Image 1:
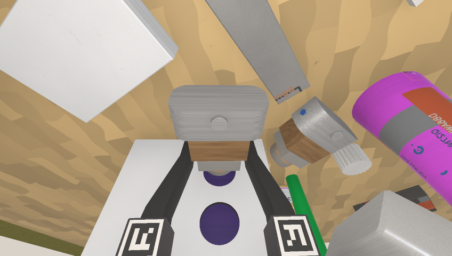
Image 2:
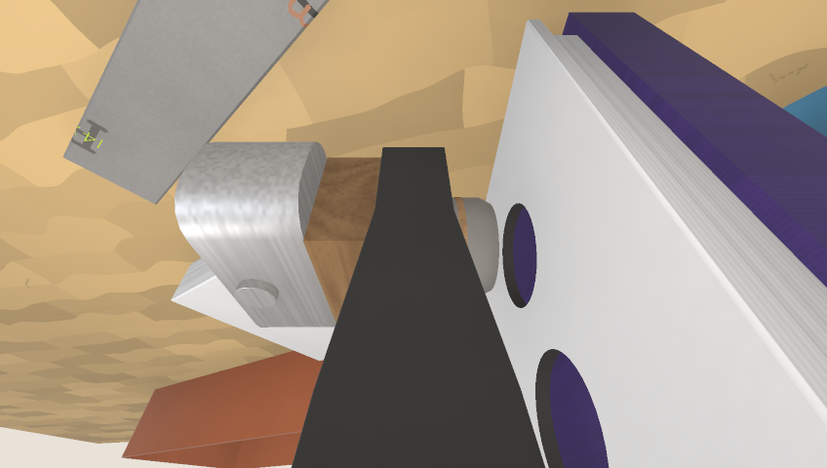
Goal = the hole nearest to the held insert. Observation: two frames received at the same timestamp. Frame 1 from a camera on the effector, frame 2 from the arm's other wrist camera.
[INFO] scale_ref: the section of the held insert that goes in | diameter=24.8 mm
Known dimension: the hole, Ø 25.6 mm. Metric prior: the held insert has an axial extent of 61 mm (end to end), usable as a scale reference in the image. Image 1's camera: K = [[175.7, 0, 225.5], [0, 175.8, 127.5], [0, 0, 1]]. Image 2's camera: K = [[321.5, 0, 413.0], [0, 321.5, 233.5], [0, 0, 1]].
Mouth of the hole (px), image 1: (219, 171)
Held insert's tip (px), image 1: (219, 163)
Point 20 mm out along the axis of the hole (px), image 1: (219, 155)
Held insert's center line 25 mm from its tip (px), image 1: (219, 141)
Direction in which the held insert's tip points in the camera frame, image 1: [-0.02, 0.73, 0.68]
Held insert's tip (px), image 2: (487, 246)
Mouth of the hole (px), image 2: (516, 255)
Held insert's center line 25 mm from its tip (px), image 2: (388, 246)
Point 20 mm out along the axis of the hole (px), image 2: (435, 255)
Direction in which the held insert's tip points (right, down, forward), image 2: [1.00, 0.00, 0.00]
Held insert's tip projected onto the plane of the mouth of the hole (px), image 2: (514, 246)
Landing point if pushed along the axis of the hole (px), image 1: (219, 168)
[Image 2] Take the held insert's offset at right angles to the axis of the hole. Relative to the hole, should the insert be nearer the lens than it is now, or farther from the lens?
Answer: Nearer
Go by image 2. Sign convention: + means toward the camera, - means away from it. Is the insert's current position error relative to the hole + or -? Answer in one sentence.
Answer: The error is -.
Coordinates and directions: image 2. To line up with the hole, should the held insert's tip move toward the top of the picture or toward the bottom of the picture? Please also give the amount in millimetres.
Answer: 2.1 mm down
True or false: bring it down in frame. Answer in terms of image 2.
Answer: True
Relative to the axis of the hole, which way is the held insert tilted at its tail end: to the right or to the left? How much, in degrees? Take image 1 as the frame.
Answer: 0 degrees
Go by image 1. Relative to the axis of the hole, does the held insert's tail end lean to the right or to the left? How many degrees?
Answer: 0 degrees
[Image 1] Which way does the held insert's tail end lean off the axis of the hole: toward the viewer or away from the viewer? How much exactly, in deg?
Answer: 0 degrees
